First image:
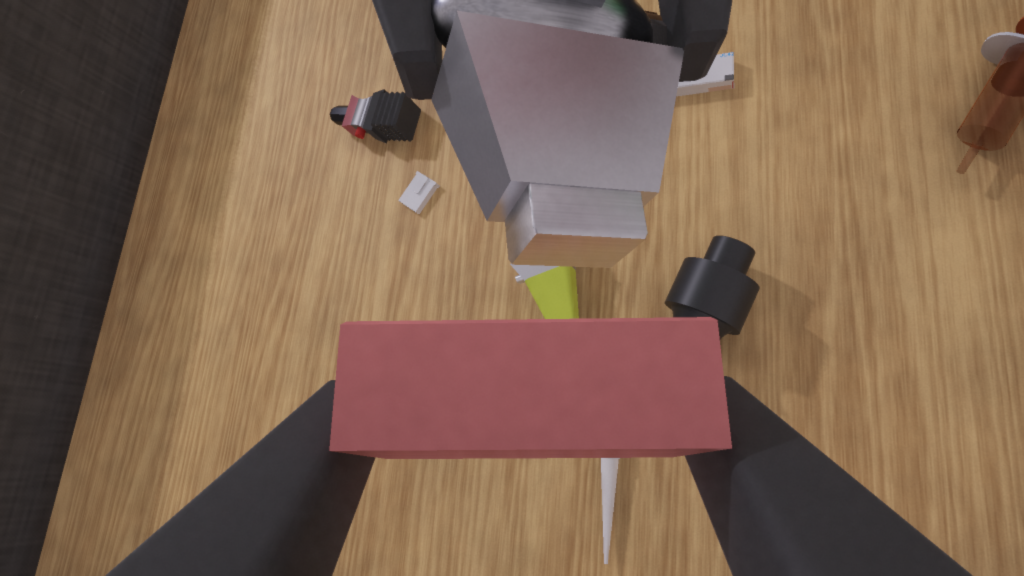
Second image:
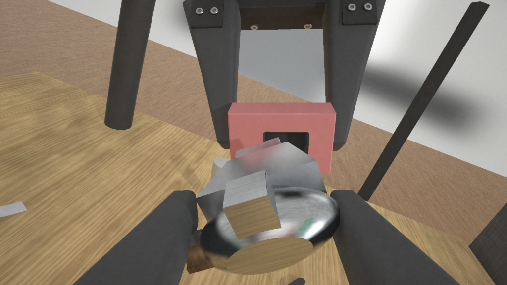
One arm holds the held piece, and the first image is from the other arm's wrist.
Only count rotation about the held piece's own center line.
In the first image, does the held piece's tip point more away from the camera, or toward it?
Toward
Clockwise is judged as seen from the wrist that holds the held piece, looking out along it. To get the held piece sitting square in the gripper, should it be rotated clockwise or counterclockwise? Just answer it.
Clockwise
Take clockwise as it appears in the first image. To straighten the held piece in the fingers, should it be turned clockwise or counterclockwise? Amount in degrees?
Counterclockwise, 19 deg
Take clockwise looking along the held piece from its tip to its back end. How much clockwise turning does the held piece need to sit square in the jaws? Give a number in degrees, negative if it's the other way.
-19
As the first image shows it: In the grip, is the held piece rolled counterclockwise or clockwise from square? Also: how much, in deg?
Clockwise, 19 deg
